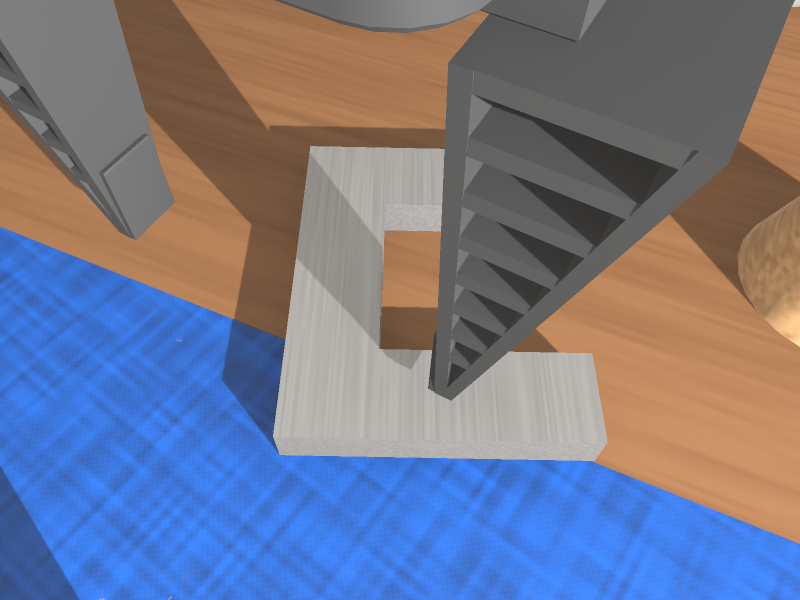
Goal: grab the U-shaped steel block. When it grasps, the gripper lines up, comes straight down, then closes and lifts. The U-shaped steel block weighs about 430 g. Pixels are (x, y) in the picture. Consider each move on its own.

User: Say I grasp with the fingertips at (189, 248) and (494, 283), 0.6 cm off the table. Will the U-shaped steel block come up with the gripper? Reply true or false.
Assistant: true

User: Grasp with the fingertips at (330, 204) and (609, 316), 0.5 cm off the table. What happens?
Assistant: A finger hits the U-shaped steel block on the way in.

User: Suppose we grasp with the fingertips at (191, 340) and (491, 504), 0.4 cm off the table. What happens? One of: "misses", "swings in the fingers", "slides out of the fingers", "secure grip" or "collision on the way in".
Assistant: slides out of the fingers

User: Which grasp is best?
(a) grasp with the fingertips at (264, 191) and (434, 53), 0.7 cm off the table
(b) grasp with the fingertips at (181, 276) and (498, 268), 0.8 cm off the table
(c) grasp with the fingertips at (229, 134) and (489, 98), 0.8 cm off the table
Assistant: (b)

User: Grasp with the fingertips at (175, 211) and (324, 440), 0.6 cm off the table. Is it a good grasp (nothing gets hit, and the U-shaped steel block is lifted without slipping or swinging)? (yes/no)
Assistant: no

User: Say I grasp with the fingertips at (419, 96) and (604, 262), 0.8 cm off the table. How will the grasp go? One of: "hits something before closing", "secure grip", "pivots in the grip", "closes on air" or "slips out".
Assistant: pivots in the grip
